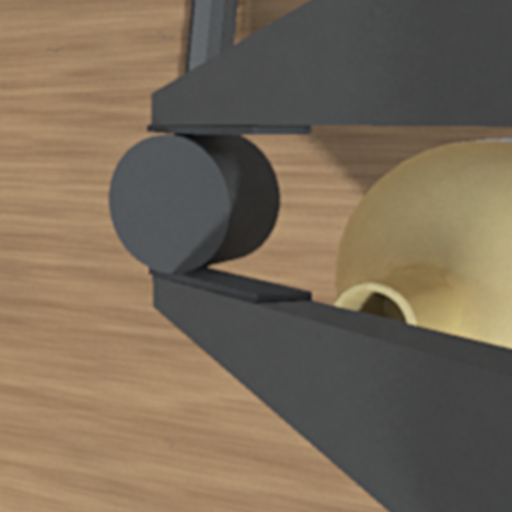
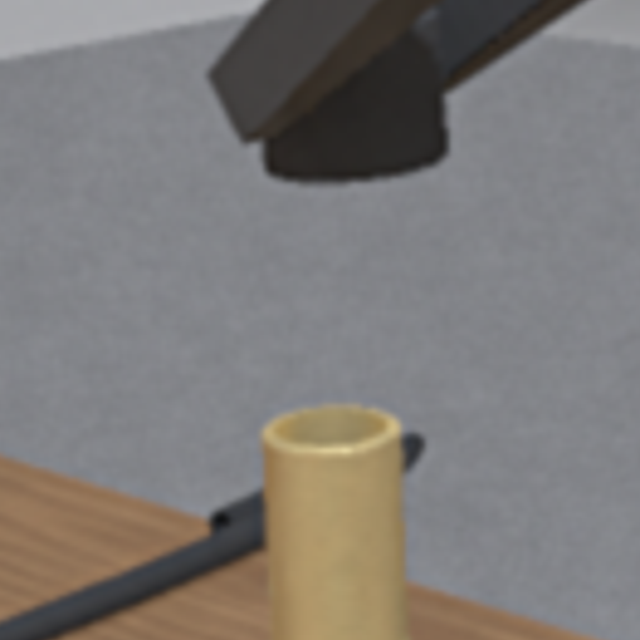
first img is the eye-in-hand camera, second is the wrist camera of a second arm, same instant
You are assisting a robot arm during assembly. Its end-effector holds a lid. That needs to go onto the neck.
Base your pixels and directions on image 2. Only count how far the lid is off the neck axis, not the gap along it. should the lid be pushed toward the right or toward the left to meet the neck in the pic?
toward the left
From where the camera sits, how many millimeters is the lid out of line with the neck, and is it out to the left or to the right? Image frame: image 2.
3.2 mm, to the right
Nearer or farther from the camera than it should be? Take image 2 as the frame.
farther
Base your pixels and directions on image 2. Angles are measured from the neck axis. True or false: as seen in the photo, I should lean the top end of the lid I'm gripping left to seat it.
False
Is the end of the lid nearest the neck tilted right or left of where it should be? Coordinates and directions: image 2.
right
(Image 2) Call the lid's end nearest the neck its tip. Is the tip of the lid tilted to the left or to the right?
The tip is tilted to the right.
